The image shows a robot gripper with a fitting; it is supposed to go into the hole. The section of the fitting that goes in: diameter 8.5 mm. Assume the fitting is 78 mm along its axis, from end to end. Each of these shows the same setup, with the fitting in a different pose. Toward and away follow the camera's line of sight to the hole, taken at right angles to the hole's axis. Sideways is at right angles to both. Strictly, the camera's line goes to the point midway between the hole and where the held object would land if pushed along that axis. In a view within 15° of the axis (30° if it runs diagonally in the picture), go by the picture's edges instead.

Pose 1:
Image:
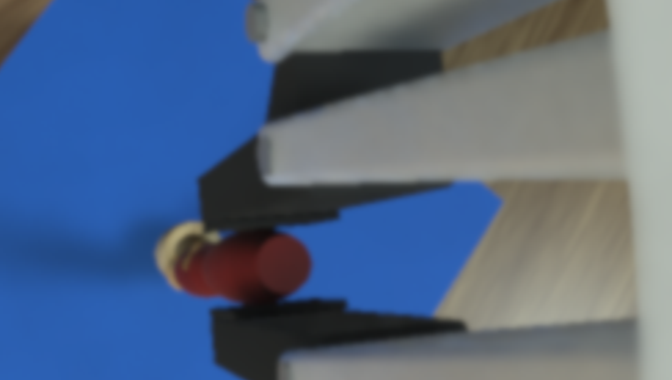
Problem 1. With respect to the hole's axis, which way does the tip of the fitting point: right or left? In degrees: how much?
0 degrees
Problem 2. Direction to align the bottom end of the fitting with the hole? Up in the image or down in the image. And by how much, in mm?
4.6 mm up
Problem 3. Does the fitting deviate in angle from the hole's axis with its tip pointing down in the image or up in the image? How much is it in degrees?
0 degrees
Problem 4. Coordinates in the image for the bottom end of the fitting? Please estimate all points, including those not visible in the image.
(184, 272)

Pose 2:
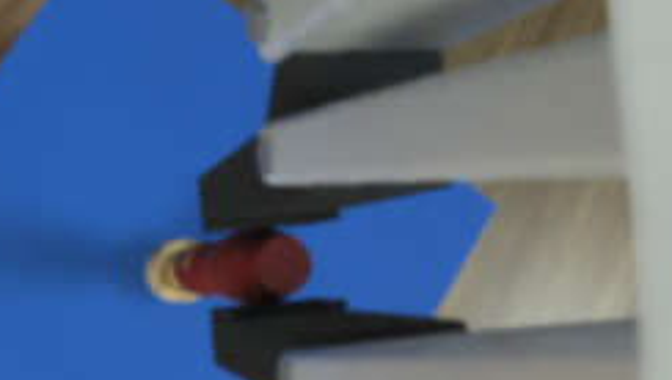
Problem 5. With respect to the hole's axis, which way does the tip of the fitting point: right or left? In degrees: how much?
0 degrees
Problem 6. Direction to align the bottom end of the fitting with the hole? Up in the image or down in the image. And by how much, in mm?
0.0 mm
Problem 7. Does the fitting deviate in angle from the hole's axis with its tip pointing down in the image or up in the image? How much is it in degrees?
0 degrees
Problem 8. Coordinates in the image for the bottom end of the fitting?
(184, 270)

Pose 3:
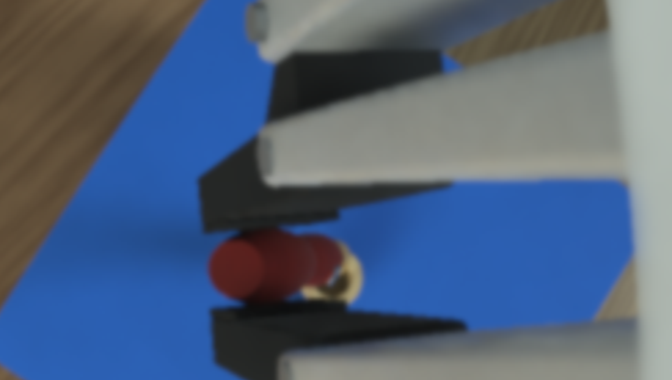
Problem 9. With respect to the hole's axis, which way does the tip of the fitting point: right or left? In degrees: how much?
16 degrees right
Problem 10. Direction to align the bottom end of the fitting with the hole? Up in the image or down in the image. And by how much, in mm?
4.6 mm down
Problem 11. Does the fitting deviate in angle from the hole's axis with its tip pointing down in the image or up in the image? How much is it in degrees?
1 degree up
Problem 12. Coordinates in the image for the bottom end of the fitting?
(332, 257)

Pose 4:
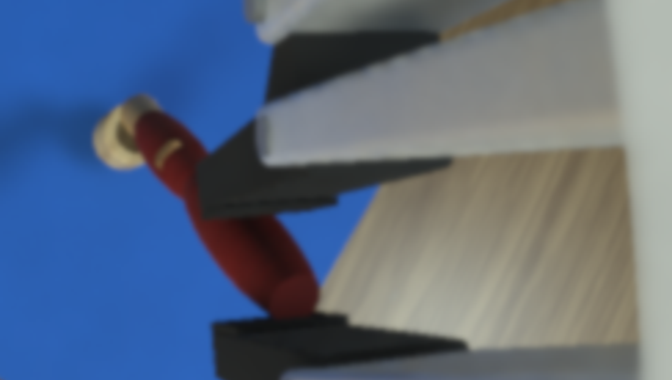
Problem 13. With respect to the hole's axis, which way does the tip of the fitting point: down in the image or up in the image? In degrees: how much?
28 degrees up
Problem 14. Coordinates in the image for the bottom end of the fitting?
(138, 111)

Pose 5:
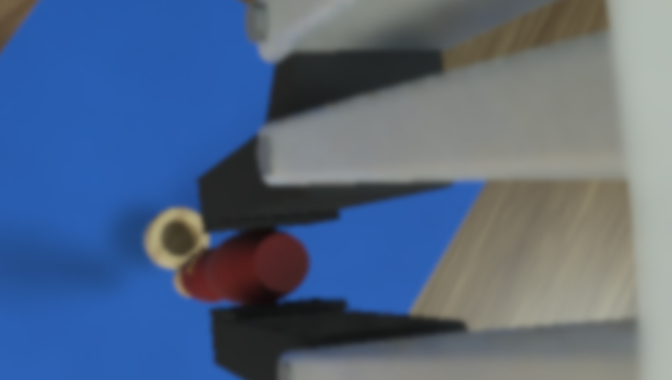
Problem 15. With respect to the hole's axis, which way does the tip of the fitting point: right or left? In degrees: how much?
0 degrees
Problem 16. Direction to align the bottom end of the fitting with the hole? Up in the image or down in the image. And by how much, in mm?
10.2 mm up
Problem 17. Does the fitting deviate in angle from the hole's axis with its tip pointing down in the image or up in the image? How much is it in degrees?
0 degrees
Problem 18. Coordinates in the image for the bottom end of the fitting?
(191, 278)
